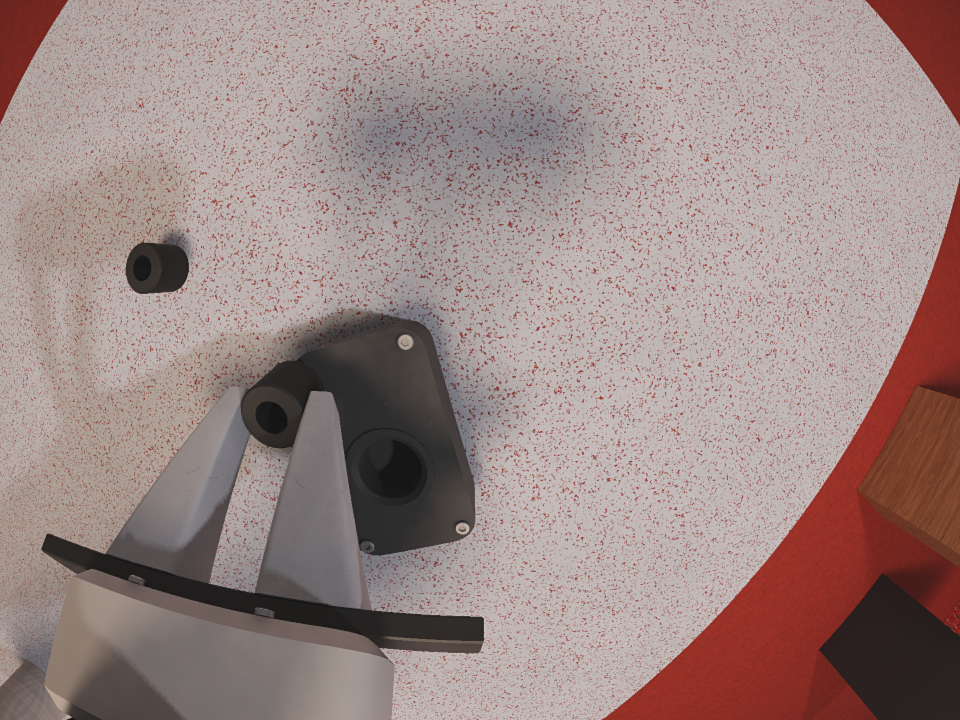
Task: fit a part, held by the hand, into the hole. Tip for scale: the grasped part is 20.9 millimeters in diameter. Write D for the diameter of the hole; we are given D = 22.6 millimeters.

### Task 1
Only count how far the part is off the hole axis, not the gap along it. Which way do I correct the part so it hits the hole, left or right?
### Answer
right
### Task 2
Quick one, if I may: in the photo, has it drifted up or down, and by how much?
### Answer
Up, 29.6 mm
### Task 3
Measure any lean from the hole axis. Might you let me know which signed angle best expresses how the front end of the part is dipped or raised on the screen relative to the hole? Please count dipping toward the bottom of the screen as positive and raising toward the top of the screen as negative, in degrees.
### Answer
-9°
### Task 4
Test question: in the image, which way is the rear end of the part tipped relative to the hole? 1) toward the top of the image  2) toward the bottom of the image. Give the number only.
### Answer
2
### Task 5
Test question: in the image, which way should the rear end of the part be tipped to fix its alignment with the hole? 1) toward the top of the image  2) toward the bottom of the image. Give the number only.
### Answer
1
